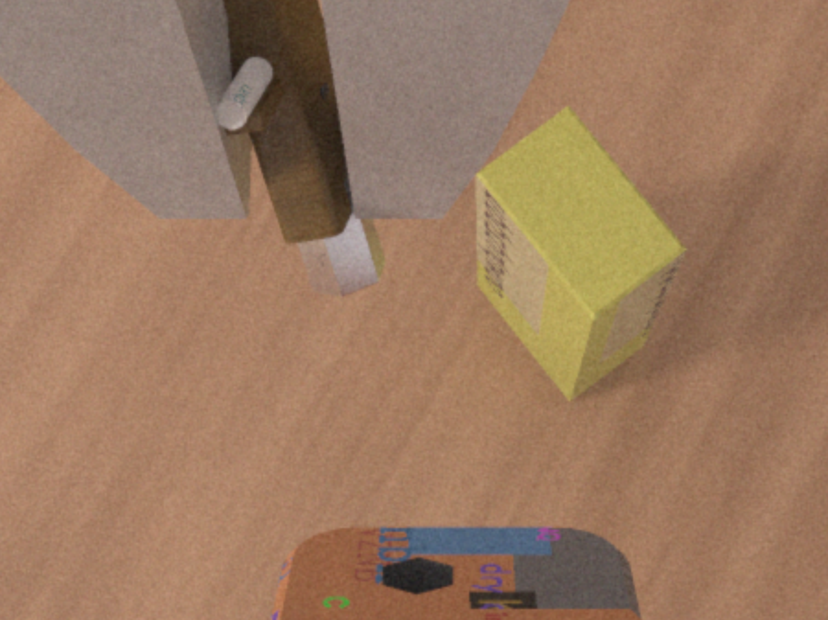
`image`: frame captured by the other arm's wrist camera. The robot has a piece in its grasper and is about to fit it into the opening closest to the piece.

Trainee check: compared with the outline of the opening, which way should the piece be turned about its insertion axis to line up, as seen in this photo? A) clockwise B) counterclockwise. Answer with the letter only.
B

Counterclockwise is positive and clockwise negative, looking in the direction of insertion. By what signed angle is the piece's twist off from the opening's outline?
-10°

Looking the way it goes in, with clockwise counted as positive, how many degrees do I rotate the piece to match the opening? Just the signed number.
-10

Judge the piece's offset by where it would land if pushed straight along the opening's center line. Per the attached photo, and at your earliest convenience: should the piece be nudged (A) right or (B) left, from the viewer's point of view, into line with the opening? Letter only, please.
A

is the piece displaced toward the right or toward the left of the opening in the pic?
toward the left

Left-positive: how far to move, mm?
-6.1 mm

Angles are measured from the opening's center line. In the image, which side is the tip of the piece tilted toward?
Right

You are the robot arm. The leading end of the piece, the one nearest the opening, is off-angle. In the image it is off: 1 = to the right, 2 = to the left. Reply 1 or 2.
1

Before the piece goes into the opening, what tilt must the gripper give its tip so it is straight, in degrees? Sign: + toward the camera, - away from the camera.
+9°
